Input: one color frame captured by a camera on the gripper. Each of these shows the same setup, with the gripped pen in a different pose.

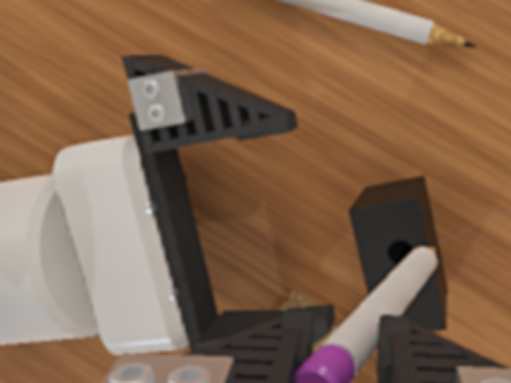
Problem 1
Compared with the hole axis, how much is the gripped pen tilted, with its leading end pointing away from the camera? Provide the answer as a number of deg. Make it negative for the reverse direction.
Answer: 2

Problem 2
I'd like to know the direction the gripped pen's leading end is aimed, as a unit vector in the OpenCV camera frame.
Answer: [0.35, -0.17, 0.92]

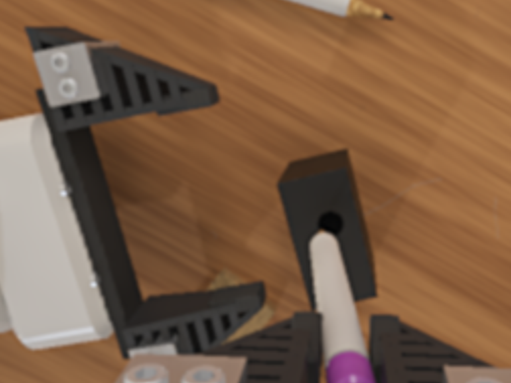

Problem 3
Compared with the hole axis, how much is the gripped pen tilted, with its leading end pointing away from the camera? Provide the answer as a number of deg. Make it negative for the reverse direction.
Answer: 3

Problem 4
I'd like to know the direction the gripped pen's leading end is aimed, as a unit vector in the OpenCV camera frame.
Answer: [-0.07, -0.24, 0.97]

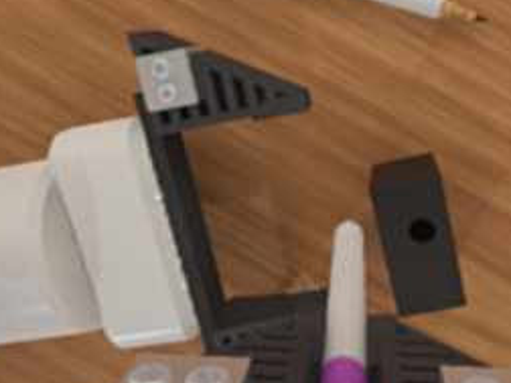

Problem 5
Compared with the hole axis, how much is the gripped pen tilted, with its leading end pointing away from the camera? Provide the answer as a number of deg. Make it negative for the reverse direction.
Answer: -1

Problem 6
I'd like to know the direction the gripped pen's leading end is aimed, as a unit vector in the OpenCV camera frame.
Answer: [0.04, -0.29, 0.96]

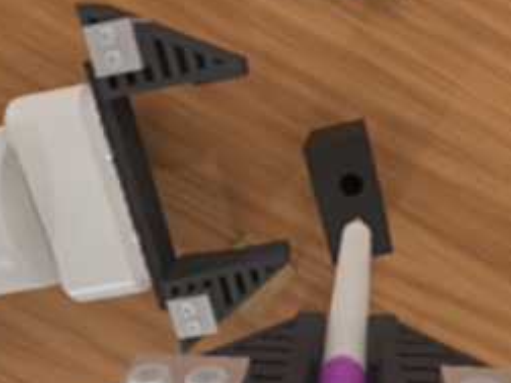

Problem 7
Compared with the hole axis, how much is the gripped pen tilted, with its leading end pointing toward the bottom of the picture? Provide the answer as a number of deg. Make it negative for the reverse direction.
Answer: 0

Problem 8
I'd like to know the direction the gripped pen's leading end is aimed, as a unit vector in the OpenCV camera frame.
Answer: [0.07, -0.29, 0.95]

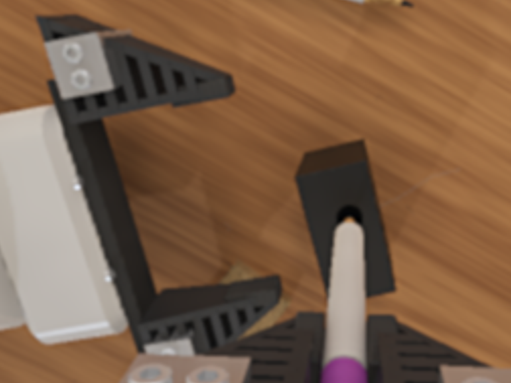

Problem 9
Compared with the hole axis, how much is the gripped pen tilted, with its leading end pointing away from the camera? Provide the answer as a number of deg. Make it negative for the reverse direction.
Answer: 0

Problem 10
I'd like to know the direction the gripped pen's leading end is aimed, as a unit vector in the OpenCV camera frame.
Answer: [0.04, -0.29, 0.96]

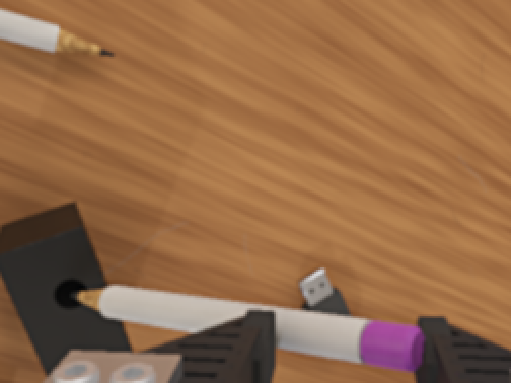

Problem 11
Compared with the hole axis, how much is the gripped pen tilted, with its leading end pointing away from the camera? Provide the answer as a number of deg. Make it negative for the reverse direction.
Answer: 5

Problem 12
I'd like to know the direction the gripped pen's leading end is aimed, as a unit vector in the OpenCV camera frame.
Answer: [-0.84, -0.02, 0.54]
